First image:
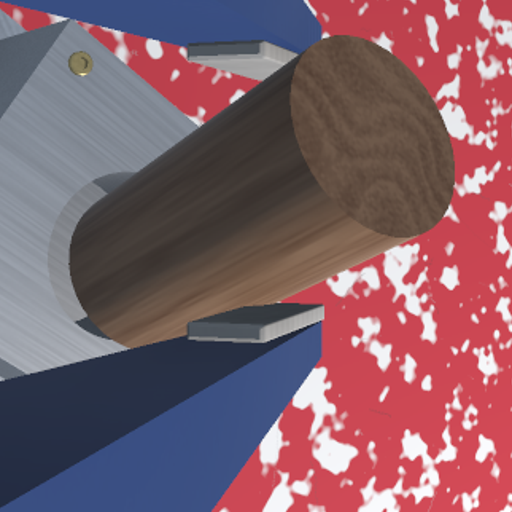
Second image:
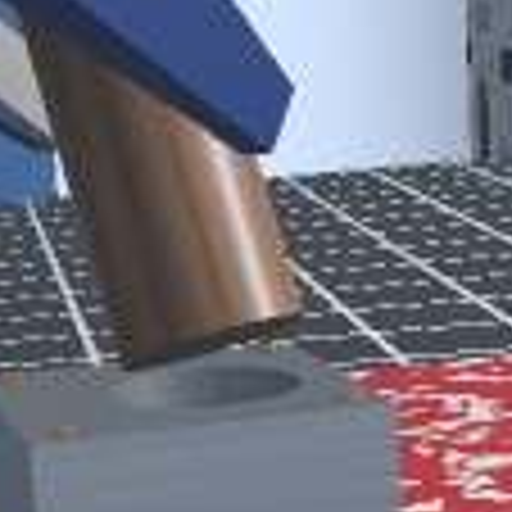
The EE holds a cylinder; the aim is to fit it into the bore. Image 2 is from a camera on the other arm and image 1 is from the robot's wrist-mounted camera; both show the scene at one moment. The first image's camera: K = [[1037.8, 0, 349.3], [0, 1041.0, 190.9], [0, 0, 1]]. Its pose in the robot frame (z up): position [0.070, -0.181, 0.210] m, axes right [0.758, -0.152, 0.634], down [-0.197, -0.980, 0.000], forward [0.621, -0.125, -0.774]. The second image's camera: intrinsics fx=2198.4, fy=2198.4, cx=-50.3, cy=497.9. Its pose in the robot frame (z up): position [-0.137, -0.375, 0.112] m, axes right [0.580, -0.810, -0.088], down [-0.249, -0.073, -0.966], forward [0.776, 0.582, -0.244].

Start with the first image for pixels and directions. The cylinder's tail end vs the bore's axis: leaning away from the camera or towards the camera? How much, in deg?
Away, 1°
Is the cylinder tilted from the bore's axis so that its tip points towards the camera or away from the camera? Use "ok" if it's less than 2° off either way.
ok
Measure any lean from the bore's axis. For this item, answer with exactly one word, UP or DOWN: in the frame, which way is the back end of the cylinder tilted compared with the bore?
UP
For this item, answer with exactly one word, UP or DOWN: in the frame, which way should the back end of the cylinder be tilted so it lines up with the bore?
DOWN
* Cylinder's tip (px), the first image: (146, 270)
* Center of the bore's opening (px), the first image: (128, 256)
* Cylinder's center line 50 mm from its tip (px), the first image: (330, 161)
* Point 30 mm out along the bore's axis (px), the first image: (219, 265)
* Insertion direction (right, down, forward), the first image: [-0.63, 0.00, 0.77]
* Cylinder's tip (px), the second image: (212, 343)
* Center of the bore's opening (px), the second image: (204, 386)
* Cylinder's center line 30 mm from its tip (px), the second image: (157, 156)
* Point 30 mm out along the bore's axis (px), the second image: (193, 191)
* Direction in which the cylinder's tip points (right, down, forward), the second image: [0.27, 0.96, -0.07]
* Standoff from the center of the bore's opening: 0.007 m
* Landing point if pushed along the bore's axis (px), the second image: (215, 388)
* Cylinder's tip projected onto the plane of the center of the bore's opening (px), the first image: (127, 268)
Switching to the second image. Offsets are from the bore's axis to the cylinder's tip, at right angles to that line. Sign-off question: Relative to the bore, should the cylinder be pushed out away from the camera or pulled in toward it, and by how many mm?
Out away from the camera, 1 mm
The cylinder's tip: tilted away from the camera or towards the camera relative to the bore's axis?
Towards
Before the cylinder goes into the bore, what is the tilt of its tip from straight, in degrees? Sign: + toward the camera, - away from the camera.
+17°
